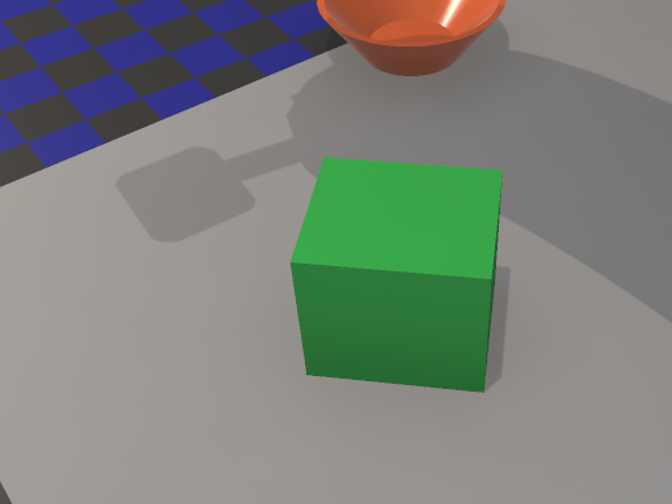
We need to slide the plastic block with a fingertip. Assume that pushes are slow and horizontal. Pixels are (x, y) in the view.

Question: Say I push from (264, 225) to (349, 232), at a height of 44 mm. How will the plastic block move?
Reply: It slides along with almost no turn.
